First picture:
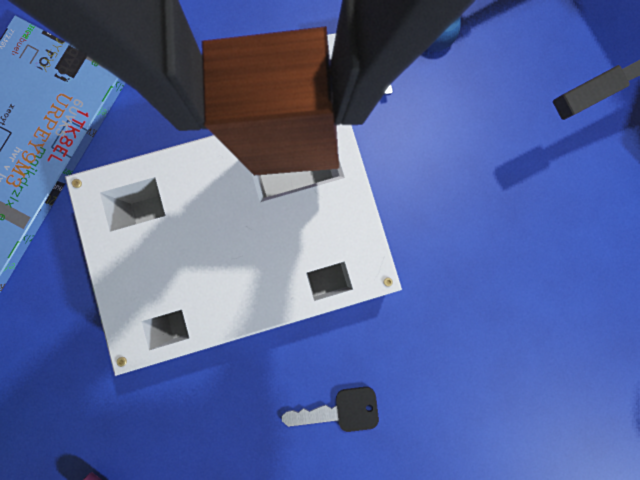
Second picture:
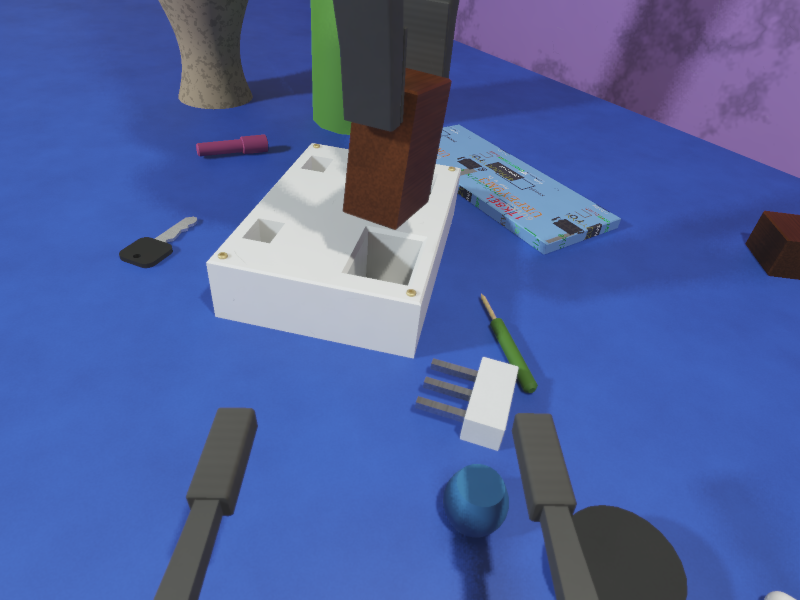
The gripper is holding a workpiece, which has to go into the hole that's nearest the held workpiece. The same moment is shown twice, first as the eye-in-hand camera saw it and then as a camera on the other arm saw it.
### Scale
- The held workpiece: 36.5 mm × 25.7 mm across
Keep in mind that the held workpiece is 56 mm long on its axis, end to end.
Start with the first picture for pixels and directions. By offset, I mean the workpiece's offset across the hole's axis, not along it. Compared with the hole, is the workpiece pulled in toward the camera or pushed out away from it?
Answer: Pulled in
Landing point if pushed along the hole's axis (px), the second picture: [383, 255]
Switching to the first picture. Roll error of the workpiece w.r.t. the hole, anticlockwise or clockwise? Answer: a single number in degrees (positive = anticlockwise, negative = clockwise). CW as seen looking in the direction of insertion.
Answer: -13
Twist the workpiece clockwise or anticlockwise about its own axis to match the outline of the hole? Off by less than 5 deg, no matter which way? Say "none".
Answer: Anticlockwise
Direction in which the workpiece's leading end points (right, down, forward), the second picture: [-0.15, 0.82, 0.55]
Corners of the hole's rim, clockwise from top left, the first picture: [246, 142], [323, 120], [340, 175], [262, 197]
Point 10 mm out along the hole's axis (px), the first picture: [292, 152]
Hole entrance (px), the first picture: [293, 158]
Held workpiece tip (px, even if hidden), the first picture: [295, 143]
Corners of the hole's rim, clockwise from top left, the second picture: [368, 228], [423, 238], [408, 283], [346, 271]
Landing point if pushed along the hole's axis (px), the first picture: [297, 160]
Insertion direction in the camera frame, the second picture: [-0.08, 0.78, 0.62]
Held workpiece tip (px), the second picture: [387, 208]
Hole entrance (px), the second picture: [387, 253]
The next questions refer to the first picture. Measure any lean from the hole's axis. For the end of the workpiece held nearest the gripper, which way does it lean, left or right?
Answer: left
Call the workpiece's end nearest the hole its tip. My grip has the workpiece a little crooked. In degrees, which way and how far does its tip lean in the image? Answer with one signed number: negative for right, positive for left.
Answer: -6°
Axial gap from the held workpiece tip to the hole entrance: 25.5 mm
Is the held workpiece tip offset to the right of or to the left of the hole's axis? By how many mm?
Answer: Right, 1.8 mm
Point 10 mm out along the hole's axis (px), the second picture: [388, 236]
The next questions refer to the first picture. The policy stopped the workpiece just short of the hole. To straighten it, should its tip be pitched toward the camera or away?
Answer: Its tip should be pitched away from the camera.
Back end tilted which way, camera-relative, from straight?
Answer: Away from the camera.
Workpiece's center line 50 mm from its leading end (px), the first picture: [269, 85]
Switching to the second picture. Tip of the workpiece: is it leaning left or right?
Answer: Left.
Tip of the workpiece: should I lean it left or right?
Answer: Right.
